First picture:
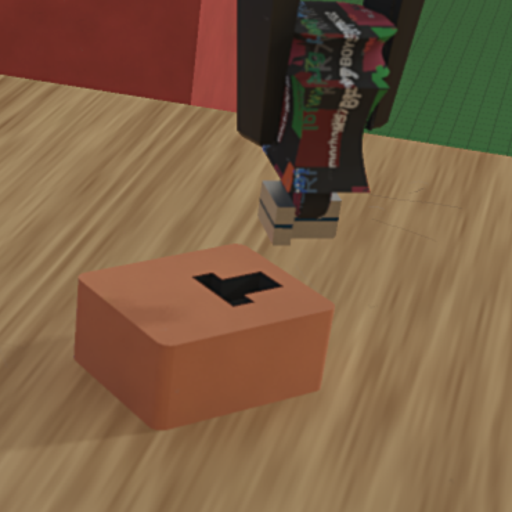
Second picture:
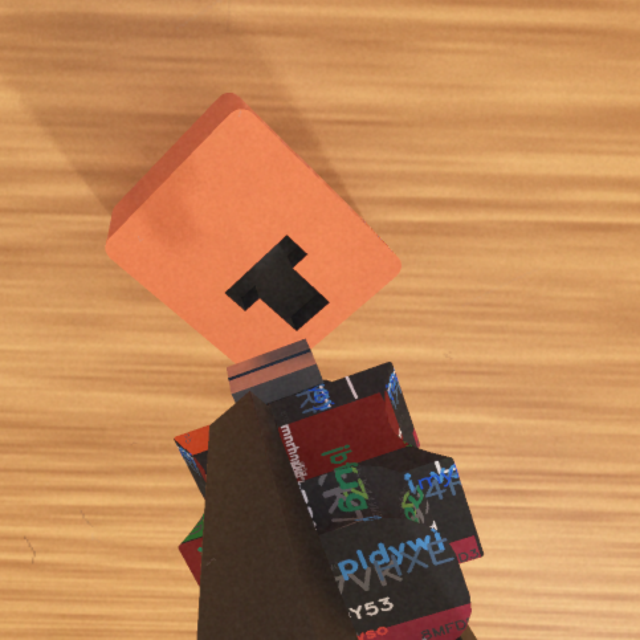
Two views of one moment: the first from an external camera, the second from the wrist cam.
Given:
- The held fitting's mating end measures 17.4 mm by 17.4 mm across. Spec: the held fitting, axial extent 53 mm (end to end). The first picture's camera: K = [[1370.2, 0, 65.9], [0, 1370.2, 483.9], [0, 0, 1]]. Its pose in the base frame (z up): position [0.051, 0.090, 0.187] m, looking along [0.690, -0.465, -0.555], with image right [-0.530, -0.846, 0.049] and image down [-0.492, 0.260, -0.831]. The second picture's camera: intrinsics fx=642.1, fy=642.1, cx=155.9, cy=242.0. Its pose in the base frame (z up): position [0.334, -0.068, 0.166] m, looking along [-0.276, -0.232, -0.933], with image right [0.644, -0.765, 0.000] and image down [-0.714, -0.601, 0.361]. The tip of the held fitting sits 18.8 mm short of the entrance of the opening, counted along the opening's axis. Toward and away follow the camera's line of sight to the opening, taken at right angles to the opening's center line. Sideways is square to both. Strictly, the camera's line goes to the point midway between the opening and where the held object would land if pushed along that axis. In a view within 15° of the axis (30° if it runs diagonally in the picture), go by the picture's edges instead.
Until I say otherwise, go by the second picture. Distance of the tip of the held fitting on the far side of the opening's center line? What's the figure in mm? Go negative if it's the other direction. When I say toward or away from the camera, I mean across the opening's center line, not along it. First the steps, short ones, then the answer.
The second picture: tip at (278, 384), opening at (284, 291)
The first picture: tip at (297, 232), opening at (242, 285)
Let g be the gap along the axis, d the offset away from the second picture's camera, and s the offset to the right in the second picture
s ≈ -8.2 mm
In the second picture it looks 17.6 mm out along the axis: 0.46 g + 0.88 d + 0.05 s = 17.6
In the first picture it looks 14.7 mm out along the axis: 0.91 g + 0.09 d + 0.41 s = 14.7
Solving: g = 18.8 mm, d = 10.6 mm
Final answer: +10.6

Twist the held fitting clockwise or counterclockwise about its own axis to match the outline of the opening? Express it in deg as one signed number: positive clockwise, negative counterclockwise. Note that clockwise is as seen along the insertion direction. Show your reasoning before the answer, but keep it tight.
Across its tip, its midline runs from (242, 397) to (316, 370)
Matched to the opening, that would run from (250, 407) to (307, 359)
So it's rolled about 24° clockwise
Final answer: -24

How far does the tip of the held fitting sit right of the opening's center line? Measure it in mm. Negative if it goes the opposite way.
-8.2
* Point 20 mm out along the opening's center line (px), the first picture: (251, 214)
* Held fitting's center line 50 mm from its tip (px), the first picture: (328, 33)
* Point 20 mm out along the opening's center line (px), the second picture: (302, 333)
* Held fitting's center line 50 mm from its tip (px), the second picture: (342, 587)
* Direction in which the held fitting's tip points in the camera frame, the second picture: [0.00, -0.36, 0.93]
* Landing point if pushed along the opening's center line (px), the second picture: (264, 339)
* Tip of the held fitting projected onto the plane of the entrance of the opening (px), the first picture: (287, 299)

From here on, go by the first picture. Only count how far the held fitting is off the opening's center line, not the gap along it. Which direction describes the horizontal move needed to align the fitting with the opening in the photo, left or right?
Left

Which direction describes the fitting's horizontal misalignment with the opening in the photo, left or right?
Right
